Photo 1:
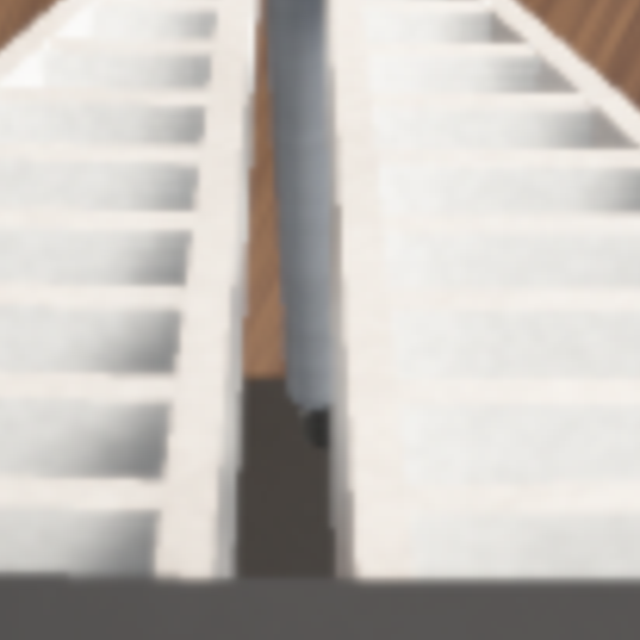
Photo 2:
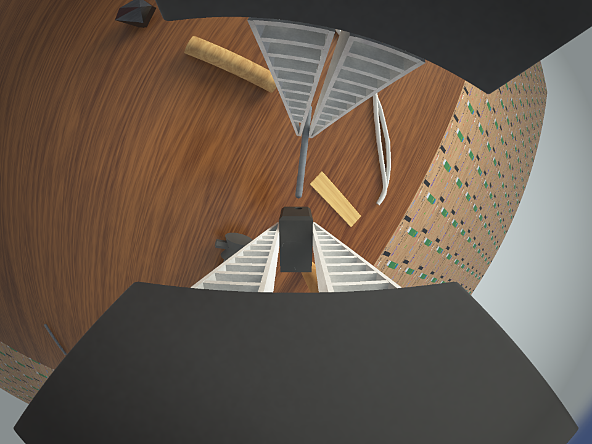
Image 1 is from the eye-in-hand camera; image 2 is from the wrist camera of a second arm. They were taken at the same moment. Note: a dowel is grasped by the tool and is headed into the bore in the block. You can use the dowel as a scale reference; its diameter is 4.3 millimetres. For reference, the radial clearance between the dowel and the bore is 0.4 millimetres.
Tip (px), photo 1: (315, 400)
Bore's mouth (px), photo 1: (332, 421)
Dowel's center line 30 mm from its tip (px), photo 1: (300, 98)
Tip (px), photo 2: (298, 198)
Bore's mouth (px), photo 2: (298, 208)
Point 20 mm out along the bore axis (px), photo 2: (298, 178)
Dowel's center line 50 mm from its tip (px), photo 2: (307, 121)
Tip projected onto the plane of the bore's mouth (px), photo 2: (298, 209)
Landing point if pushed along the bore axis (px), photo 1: (329, 455)
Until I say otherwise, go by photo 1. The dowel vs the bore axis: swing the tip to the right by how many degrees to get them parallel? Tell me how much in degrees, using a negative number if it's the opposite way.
+7.9
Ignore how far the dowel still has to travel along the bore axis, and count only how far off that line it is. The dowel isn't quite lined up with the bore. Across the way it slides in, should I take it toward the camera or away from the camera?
away
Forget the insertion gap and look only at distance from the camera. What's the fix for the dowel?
Move it away from the camera.
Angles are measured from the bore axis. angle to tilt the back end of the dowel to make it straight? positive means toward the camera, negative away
+5.4°
